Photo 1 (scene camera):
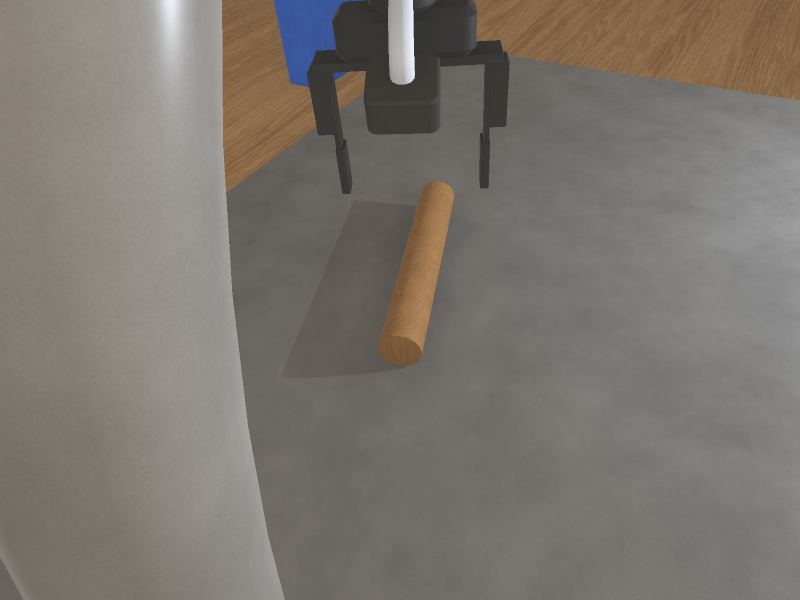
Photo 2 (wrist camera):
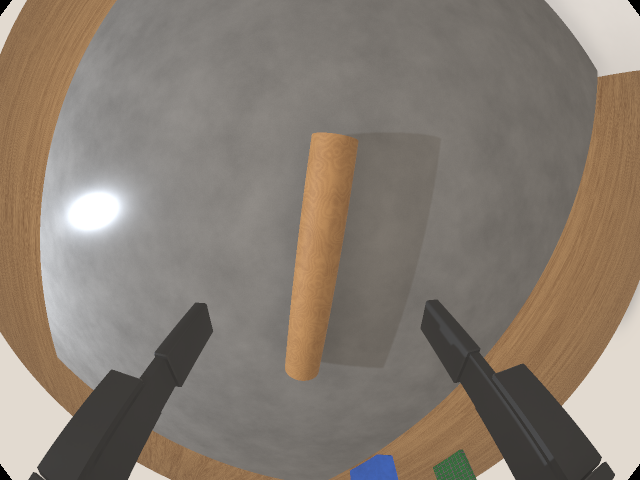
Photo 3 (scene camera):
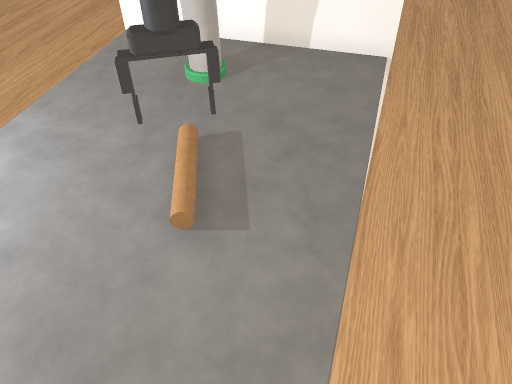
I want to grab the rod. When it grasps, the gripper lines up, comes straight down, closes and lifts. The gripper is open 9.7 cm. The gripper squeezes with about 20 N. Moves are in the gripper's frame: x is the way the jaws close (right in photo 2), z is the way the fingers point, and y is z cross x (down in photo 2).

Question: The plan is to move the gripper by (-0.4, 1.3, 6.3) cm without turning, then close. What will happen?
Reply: The fingers miss it, and close on air.
